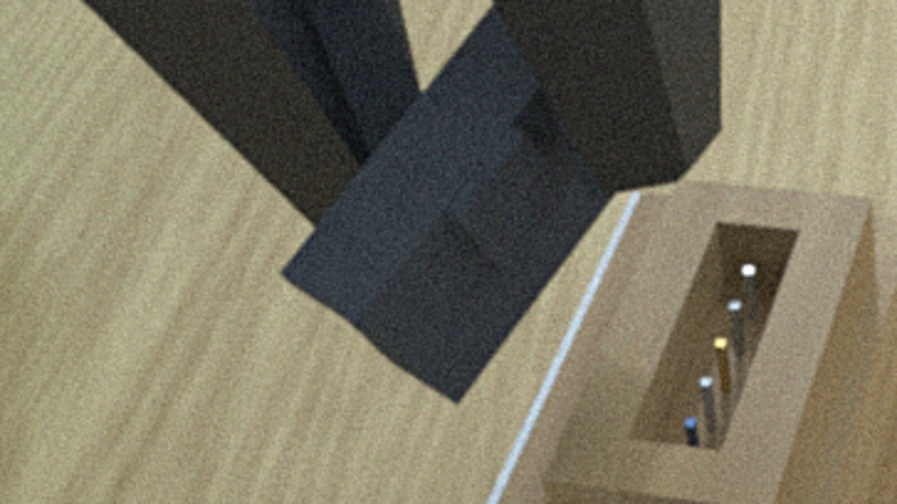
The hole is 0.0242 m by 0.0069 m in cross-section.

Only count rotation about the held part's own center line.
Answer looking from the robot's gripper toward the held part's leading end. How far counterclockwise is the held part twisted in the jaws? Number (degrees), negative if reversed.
-32
